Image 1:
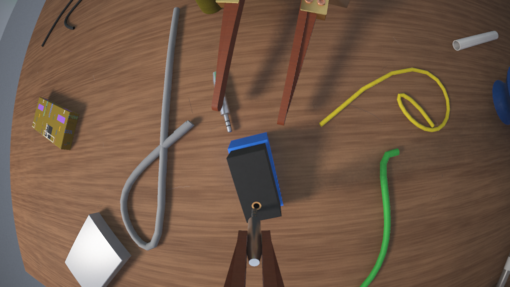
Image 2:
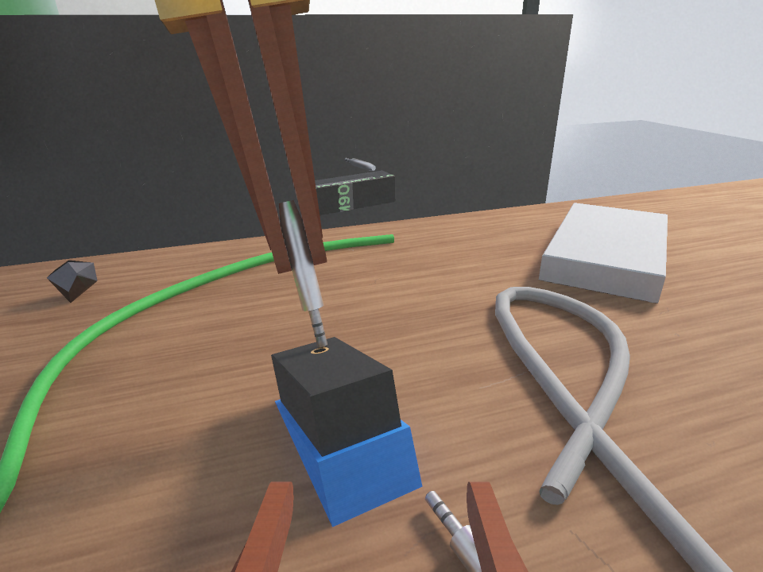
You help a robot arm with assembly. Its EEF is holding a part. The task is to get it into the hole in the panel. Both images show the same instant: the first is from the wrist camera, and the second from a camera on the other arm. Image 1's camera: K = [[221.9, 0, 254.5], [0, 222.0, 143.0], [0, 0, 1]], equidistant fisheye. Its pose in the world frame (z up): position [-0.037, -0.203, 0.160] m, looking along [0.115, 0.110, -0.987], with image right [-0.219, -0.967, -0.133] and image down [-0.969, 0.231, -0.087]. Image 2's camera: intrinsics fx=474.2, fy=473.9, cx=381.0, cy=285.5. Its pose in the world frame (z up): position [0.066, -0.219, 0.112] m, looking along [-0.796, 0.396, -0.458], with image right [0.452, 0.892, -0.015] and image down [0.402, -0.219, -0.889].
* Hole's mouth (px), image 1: (256,205)
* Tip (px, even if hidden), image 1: (254,210)
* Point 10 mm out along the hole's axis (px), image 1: (255,214)
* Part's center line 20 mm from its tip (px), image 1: (254,227)
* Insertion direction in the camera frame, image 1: [0.06, -0.23, 0.97]
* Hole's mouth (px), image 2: (319,350)
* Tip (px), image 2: (322,346)
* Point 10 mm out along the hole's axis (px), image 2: (314,321)
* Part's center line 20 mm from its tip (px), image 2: (308,290)
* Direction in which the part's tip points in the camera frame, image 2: [0.21, 0.96, 0.20]
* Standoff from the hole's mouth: 0 mm
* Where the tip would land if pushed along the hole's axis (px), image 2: (322,347)
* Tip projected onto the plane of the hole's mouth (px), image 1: (254,209)

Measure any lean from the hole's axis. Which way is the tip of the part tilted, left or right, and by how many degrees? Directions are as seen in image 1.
Left, 3 degrees

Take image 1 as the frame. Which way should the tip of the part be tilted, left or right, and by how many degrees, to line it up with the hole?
Right, 3 degrees

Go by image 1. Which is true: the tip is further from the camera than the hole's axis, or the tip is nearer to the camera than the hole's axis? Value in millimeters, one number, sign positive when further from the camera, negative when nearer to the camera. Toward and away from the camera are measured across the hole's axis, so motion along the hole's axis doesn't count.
3

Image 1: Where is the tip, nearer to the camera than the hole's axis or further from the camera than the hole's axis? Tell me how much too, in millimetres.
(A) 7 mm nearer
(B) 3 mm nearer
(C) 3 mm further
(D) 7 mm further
C

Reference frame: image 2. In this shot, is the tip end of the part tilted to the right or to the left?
It's tilted to the right.

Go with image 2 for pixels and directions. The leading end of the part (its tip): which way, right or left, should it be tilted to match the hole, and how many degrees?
Left, 3°

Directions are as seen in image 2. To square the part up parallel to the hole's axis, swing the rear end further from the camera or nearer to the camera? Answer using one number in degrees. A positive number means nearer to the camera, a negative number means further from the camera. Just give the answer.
-1
